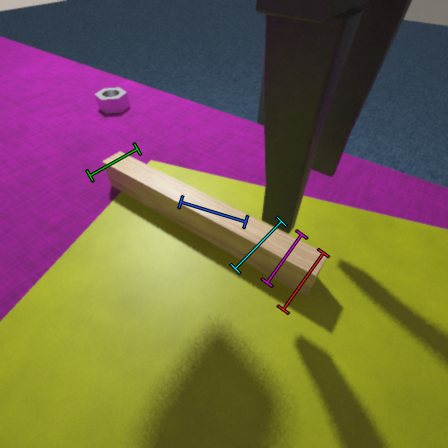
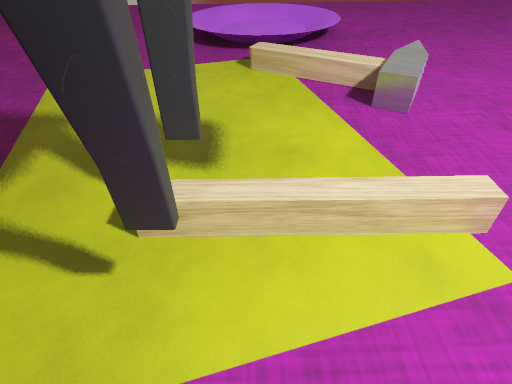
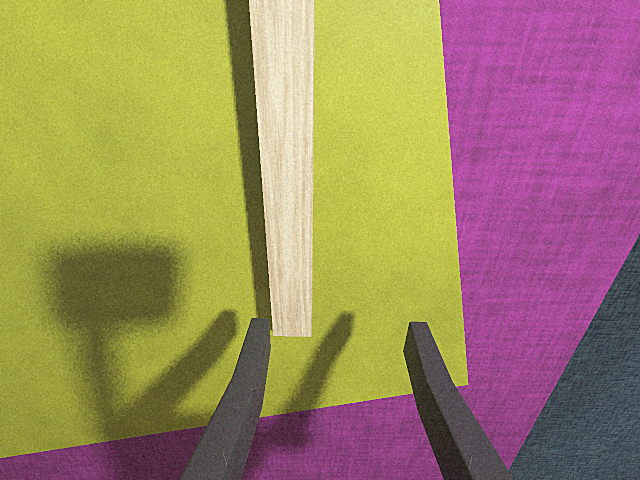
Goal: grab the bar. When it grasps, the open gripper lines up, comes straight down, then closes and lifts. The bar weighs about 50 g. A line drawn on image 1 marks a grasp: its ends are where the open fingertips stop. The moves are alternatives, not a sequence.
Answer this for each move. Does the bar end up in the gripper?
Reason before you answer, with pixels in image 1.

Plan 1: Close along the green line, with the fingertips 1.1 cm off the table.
Open fingertips: [89, 175] and [137, 149]
Way in: clear.
Between the pads: nothing. They close 0.2 cm to the side of it.
Answer: No

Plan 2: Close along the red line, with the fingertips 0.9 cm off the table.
Open fingertips: [283, 309] and [323, 253]
Way in: clear.
The fingers overlap it by 1.6 cm from their tips.
Width at the pads: 1.8 cm
Once gripped, the pads press on it head-on.
Weight: about 50 g
Center of mass: [198, 213], 8.8 cm horizontally from the middle of where it's gripped
The pads can hold that.
Answer: Yes

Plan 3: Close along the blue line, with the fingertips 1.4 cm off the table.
Open fingertips: [180, 202] and [245, 221]
Way in: a finger hits the bar at [243, 219].
Answer: No
